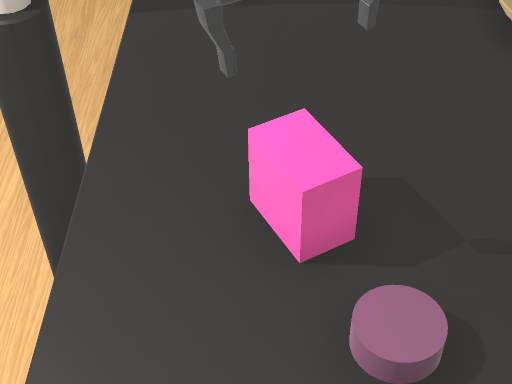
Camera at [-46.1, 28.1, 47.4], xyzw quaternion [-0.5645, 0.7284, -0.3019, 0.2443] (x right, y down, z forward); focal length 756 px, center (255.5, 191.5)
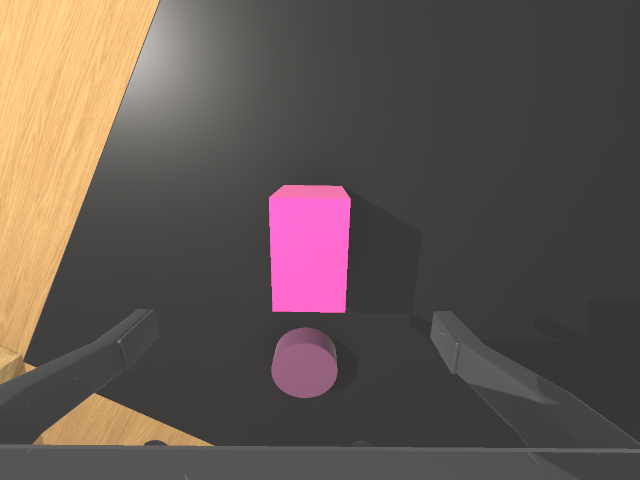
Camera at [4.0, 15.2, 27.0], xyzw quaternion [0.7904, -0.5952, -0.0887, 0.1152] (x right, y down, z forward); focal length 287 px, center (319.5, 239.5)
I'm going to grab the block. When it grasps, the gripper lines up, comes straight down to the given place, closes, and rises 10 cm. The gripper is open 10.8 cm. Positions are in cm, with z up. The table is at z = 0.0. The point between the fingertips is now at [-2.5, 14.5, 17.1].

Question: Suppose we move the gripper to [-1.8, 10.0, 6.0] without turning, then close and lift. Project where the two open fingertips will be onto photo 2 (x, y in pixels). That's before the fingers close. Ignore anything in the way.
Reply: [295, 248] and [435, 249]

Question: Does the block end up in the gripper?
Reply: No.
